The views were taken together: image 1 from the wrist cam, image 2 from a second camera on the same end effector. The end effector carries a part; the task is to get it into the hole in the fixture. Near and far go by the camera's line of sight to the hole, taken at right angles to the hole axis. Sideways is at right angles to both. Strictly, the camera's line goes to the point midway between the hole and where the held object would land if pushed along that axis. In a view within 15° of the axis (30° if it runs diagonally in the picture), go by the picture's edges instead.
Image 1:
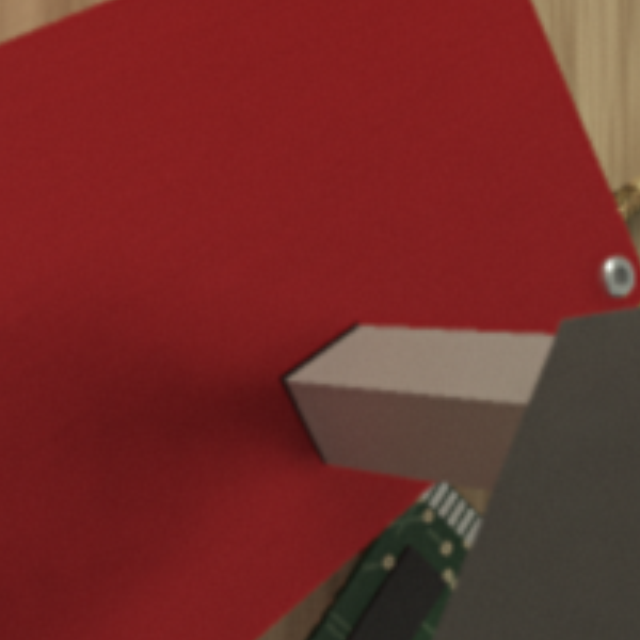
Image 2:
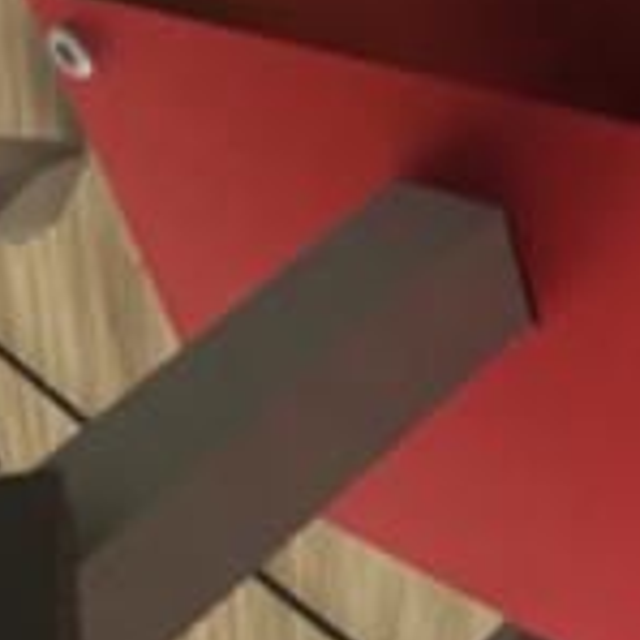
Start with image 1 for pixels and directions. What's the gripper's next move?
It's lined up and straight, so push it straight in.
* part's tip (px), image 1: (343, 394)
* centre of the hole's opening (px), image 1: (340, 392)
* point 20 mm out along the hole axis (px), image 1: (464, 398)
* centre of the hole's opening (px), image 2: (466, 250)
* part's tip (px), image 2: (461, 251)
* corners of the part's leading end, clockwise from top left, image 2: (393, 177), (502, 209), (532, 326), (425, 288)
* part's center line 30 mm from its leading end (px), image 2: (148, 516)
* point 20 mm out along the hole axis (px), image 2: (268, 429)
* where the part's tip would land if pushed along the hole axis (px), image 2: (465, 248)
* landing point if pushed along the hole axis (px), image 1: (341, 394)
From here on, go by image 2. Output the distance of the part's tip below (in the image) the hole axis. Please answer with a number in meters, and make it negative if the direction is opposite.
-0.0002
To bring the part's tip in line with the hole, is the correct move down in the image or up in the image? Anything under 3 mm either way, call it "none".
none
